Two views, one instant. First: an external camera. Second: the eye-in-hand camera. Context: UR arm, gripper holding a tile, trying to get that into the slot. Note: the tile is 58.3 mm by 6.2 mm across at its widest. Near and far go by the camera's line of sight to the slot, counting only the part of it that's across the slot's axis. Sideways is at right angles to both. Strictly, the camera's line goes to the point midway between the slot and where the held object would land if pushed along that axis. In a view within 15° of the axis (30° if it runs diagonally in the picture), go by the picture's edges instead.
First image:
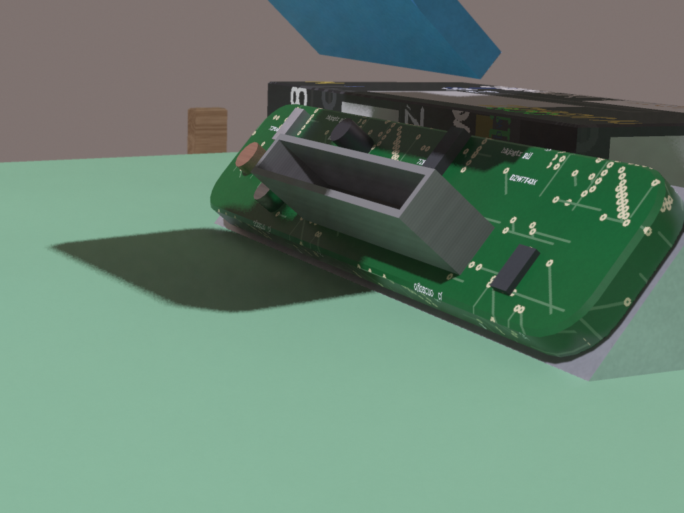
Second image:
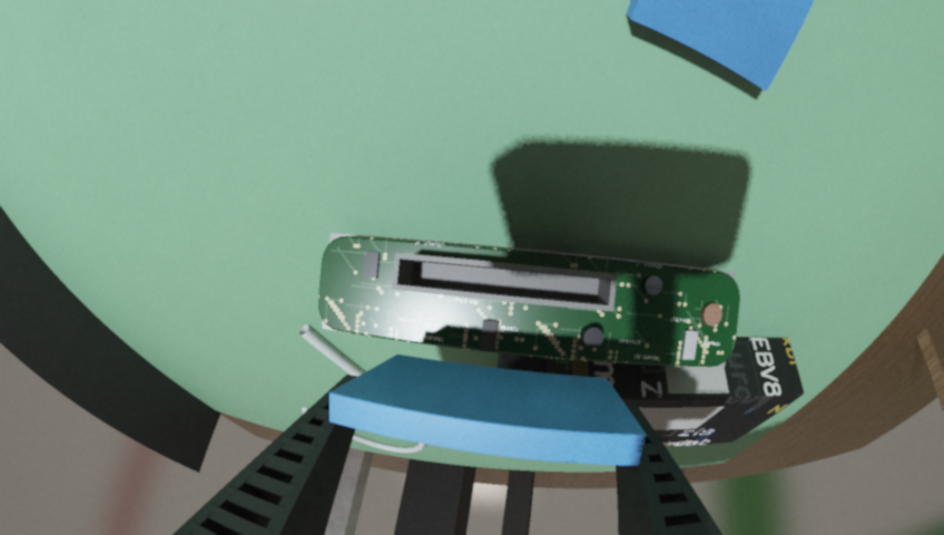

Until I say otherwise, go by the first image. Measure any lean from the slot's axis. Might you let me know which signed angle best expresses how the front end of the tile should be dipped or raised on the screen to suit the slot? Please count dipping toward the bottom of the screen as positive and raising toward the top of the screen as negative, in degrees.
-2°
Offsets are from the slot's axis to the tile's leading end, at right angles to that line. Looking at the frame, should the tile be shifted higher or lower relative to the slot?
Lower
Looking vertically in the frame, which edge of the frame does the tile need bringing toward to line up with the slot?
The bottom edge
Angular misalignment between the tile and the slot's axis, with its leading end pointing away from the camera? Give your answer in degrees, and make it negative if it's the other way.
2
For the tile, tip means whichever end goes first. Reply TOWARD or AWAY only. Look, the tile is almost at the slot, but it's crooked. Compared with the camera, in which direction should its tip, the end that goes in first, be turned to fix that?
TOWARD
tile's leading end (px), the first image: [402, 53]
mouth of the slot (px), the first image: [332, 170]
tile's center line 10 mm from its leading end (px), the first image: [369, 18]
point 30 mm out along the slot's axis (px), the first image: [219, 66]
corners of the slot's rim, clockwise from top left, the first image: [278, 139], [425, 174], [399, 209], [257, 167]
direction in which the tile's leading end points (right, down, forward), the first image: [0.63, 0.59, 0.51]
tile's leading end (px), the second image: [498, 379]
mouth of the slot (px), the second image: [503, 282]
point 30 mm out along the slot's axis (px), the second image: [499, 282]
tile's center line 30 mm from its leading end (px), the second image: [485, 420]
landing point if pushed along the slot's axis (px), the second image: [499, 376]
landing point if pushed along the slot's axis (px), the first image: [410, 62]
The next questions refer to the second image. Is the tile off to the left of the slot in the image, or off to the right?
It's off to the left.
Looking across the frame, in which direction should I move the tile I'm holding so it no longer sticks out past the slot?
To the right.
